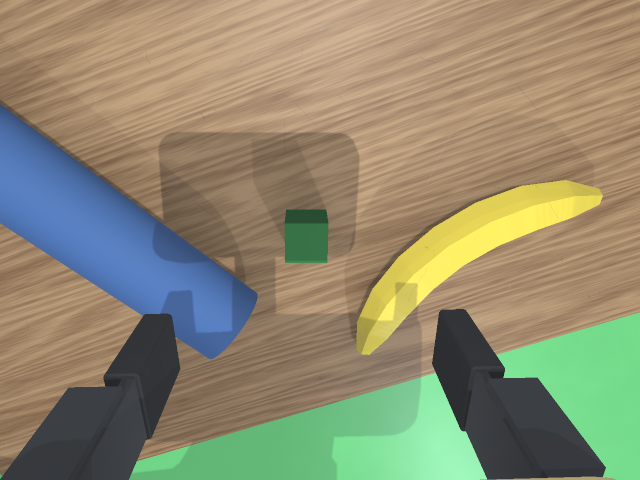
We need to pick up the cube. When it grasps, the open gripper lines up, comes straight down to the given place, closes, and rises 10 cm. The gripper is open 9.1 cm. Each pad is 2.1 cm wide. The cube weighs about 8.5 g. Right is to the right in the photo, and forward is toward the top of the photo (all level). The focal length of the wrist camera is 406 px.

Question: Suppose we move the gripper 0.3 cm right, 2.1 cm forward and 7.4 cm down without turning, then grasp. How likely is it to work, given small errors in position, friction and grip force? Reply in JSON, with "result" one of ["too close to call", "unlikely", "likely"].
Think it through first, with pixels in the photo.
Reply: Open fingertips: [219, 215] and [401, 213]
Their height above the table: 1.1 cm
Way in: clear.
The fingers overlap it by 1.0 cm from their tips.
Width at the pads: 2.0 cm
Once gripped, the pads press on it head-on.
Weight: about 8.5 g
Center of mass: [306, 235], 0.7 cm horizontally from the middle of where it's gripped
The pads can hold that.
Answer: {"result": "likely"}

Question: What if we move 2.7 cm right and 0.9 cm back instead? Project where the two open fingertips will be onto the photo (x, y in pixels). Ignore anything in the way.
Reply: [255, 362] and [504, 357]

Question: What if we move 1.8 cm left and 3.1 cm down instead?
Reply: [154, 297] and [370, 294]

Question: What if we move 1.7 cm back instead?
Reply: [183, 382] and [429, 377]

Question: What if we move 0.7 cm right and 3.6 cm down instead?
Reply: [218, 290] and [426, 287]
